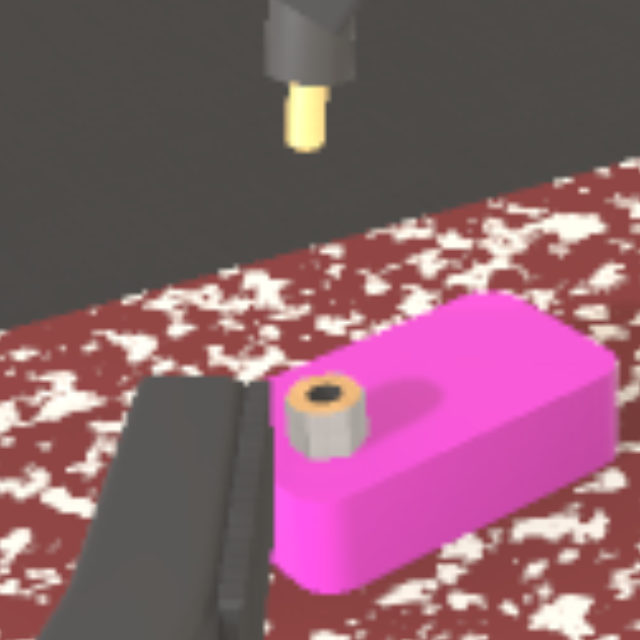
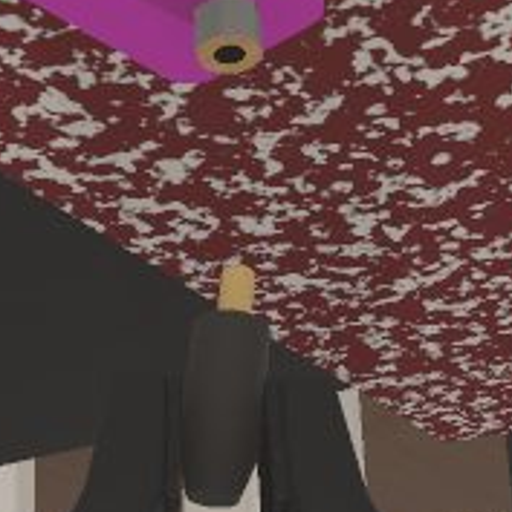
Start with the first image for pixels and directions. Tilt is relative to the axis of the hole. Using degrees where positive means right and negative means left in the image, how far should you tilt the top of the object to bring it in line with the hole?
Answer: -9°

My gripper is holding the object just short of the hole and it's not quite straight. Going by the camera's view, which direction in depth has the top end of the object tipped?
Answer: Away from the camera

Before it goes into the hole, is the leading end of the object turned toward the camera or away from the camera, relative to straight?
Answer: toward
